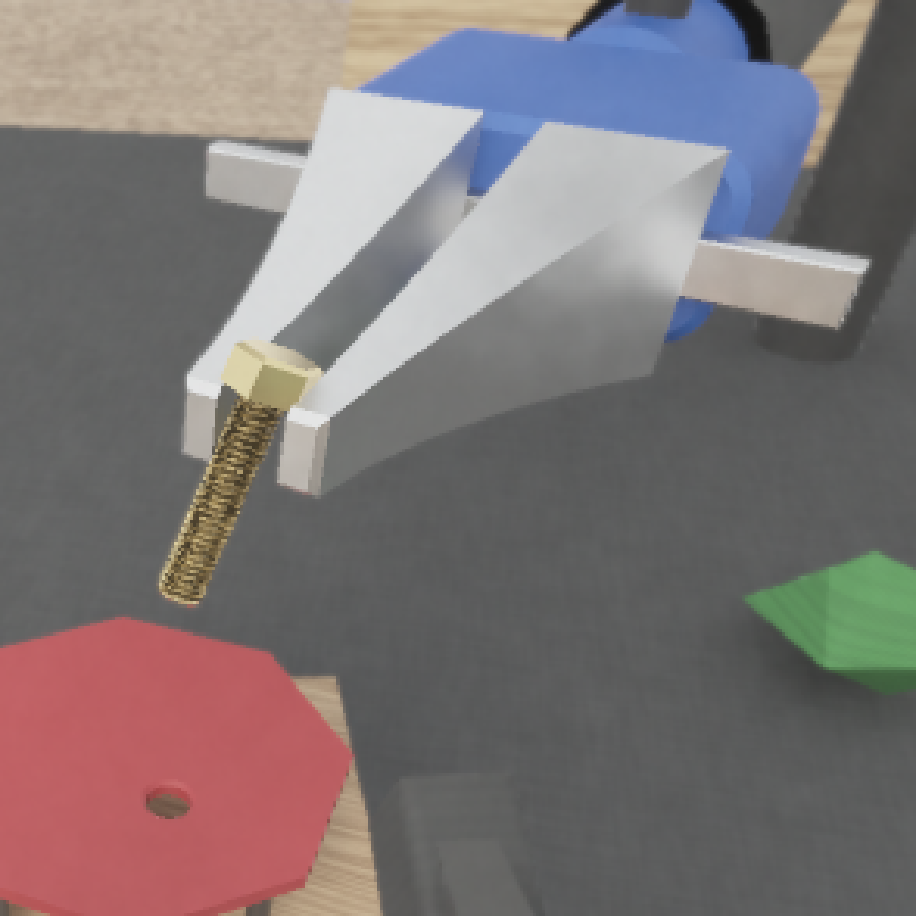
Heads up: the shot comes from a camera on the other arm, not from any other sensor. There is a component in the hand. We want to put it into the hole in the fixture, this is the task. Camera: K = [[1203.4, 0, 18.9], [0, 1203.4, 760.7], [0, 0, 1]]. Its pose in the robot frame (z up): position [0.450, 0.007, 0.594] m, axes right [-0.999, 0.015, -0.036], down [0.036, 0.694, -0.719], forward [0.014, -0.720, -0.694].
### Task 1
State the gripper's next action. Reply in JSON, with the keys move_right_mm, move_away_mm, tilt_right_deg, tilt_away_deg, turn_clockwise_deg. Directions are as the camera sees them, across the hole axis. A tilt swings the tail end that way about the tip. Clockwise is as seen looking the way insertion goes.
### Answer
{"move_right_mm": 0.8, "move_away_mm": 1.8, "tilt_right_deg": -18, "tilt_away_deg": -13, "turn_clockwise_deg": 0}

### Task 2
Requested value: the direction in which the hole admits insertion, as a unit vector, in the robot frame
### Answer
[0.00, 0.00, -1.00]

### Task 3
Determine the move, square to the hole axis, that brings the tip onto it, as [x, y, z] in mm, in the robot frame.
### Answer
[-1.1, -1.6, 0.0]

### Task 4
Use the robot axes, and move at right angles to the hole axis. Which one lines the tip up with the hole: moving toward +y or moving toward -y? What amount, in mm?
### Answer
-y, 1.6 mm

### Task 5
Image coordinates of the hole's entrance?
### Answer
(168, 799)

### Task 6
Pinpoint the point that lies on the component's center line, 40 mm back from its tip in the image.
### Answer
(277, 362)

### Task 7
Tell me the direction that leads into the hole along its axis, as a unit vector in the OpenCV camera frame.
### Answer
[0.04, 0.72, 0.69]

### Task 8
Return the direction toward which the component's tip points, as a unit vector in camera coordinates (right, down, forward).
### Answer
[-0.30, 0.79, 0.53]

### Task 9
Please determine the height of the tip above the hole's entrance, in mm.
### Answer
51.0 mm

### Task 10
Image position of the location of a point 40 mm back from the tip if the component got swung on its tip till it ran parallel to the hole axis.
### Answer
(194, 368)

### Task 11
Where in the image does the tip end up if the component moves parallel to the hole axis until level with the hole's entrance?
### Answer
(164, 805)
